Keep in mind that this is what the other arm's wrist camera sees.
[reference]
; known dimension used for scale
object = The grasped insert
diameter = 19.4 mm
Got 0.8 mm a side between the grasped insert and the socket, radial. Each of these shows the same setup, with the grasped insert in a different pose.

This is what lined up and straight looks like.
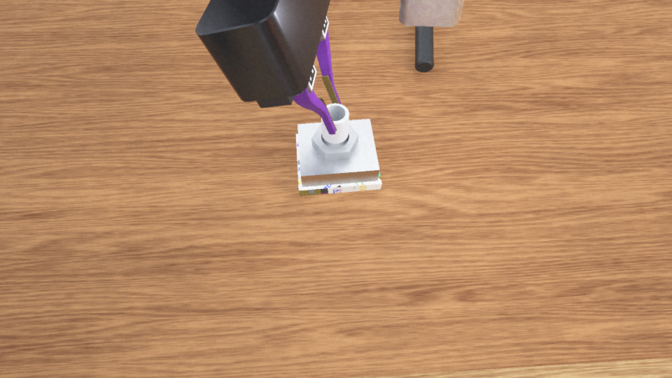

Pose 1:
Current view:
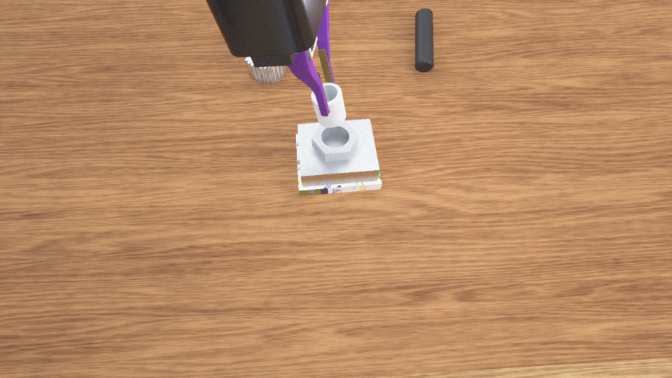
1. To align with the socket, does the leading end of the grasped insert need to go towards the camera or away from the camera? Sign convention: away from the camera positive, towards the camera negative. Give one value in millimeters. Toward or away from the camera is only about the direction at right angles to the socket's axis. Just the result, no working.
6.2
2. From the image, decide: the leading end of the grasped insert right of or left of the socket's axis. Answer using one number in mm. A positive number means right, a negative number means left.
-2.2
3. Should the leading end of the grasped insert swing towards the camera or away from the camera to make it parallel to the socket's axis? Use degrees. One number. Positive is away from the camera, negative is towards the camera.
-1
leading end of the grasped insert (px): (331, 116)
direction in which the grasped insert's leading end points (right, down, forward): [0.15, 0.50, 0.85]

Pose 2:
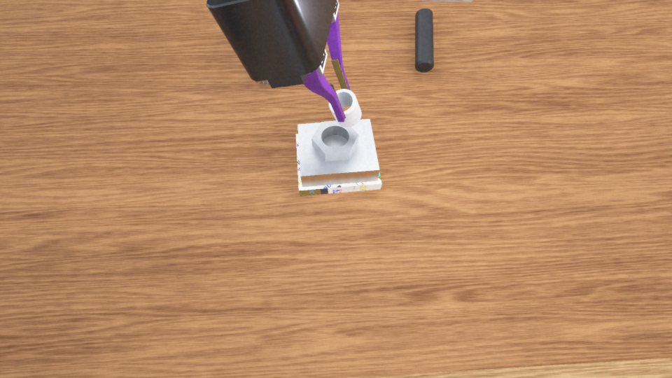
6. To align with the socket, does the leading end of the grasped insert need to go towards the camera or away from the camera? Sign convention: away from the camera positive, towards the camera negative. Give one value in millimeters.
-9.3
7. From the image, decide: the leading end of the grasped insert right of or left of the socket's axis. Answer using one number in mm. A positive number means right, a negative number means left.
9.5
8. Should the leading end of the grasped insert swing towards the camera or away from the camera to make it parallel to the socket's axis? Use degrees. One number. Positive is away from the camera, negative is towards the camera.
-18
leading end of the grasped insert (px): (348, 115)
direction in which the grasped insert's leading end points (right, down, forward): [0.23, 0.23, 0.95]

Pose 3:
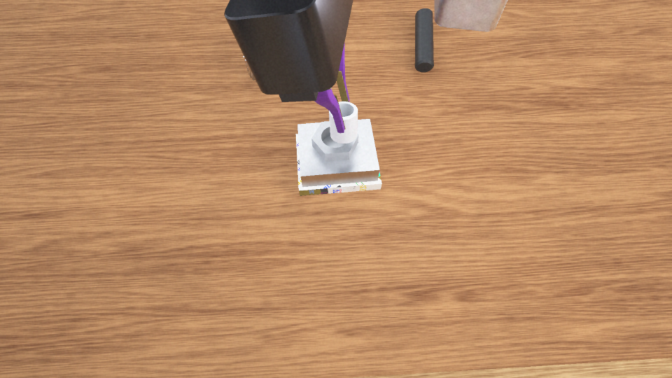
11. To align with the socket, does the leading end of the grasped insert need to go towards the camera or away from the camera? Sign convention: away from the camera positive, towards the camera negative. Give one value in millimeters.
6.5
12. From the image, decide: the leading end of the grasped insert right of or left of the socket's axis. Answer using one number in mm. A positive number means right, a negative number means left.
6.3
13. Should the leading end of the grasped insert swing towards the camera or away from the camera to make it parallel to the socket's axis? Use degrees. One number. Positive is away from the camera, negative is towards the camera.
8
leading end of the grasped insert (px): (343, 134)
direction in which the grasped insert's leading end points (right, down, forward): [0.04, 0.64, 0.77]
